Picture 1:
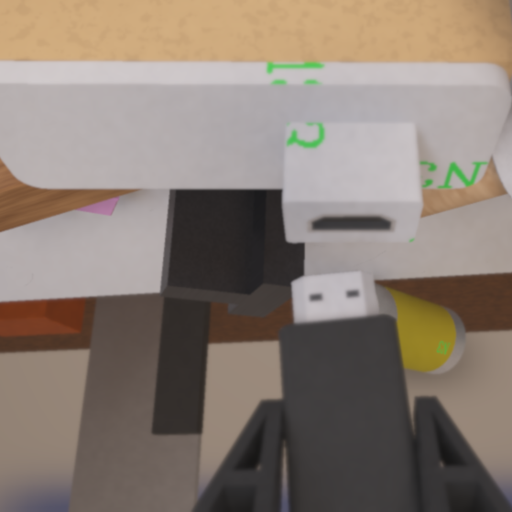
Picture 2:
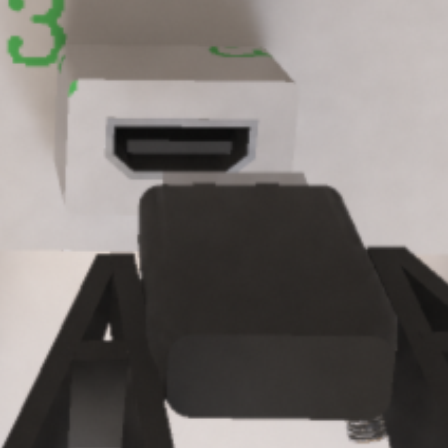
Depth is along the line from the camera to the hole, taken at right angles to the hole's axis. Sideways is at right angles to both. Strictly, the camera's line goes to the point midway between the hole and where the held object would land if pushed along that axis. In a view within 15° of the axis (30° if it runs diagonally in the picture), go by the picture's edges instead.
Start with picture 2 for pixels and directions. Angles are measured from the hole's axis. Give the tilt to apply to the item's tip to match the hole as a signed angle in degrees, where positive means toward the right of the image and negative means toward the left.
-5°

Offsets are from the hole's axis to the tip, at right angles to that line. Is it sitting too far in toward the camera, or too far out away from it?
Too far out away from it

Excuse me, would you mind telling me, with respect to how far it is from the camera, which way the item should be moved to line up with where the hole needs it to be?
Nearer the camera

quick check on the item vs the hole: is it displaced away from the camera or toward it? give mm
away from the camera, 2.9 mm

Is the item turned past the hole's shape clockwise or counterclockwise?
counterclockwise

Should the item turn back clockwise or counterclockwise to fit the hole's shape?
clockwise

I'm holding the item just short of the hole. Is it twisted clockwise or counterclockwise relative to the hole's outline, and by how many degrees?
Counterclockwise, 2 degrees.

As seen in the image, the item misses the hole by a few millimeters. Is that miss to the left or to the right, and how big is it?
To the right, 2.5 mm

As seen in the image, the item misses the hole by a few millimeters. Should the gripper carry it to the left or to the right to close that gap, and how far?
To the left, 2.5 mm

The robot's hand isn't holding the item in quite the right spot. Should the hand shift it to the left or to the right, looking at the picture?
It should shift it to the left.
